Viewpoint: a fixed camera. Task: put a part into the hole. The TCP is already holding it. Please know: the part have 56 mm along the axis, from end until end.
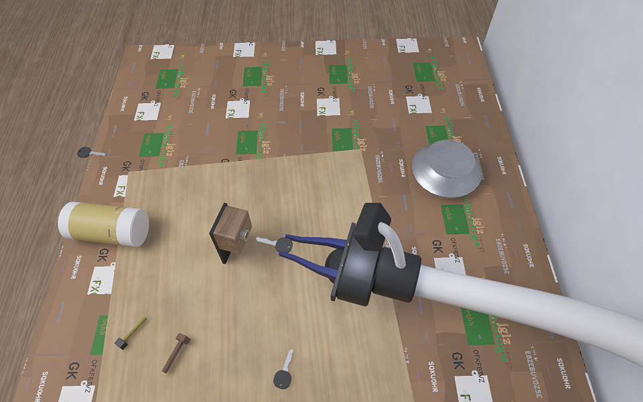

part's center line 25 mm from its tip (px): (272,242)
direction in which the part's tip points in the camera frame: [-0.96, -0.23, 0.16]
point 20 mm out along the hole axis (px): (259,238)
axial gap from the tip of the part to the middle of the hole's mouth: 15.6 mm
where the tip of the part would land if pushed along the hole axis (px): (246,235)
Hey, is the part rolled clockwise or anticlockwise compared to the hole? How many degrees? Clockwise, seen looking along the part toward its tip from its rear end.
Can't tell exactly from this view: probably between 18° clockwise and 68° anticlockwise. I'd look again from closer, or from another side.
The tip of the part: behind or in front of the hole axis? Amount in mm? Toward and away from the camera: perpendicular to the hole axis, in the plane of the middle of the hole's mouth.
Can't tell exactly from this view: somewhere between 14.0 mm in front and 7.0 mm behind. A closer look or another angle would help.
